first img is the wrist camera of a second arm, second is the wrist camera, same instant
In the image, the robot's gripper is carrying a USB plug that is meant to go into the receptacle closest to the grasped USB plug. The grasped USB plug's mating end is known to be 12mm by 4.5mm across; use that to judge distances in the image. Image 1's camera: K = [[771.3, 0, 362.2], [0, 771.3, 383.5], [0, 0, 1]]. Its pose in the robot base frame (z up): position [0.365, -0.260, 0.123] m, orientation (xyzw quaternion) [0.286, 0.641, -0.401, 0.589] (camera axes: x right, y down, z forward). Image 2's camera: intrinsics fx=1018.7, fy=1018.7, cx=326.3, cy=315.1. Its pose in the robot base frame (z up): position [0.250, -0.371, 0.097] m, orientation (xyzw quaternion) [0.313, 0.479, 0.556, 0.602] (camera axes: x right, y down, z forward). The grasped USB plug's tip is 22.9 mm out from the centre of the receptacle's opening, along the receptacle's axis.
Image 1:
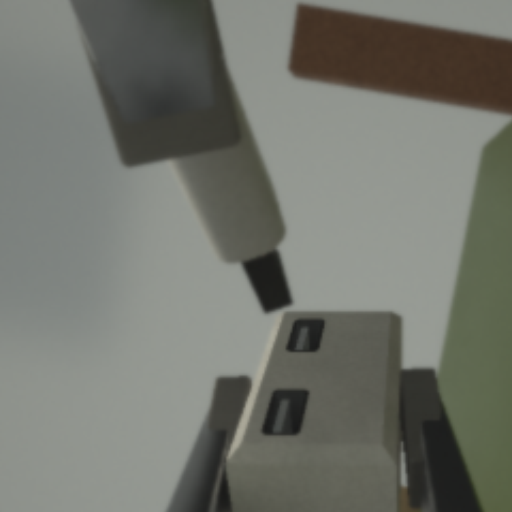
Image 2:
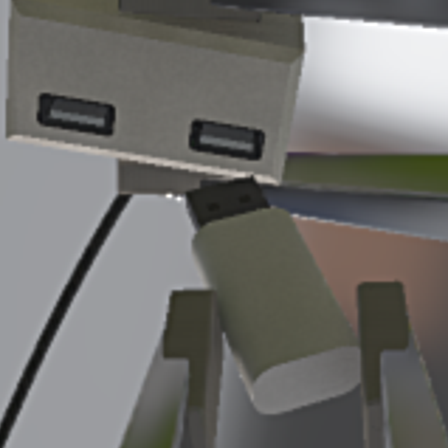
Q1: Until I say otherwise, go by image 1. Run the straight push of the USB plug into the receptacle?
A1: No. Swing the USB plug's back end 14 degrees to the right and 19 degrees away from the viewer, pivoting on its tip. Roll it 15 degrees clockwise, as seen from its back end. Then push it straight in.
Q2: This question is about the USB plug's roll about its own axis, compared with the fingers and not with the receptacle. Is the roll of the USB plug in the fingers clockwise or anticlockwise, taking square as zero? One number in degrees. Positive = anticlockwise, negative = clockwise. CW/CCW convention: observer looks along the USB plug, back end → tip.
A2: -1
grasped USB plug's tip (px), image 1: (272, 283)
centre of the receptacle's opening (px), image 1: (286, 411)
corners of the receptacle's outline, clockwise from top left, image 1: (276, 391), (306, 391), (296, 433), (264, 432)
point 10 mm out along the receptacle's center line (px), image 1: (281, 358)
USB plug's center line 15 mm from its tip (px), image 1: (238, 206)
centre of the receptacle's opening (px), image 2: (226, 140)
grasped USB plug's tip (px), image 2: (220, 192)
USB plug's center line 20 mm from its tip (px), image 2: (257, 270)
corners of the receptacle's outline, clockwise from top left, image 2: (194, 121), (262, 133), (258, 158), (191, 147)
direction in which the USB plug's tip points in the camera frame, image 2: [-0.35, -0.67, 0.65]
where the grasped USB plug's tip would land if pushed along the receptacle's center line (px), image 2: (226, 141)
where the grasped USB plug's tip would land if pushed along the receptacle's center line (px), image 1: (284, 411)
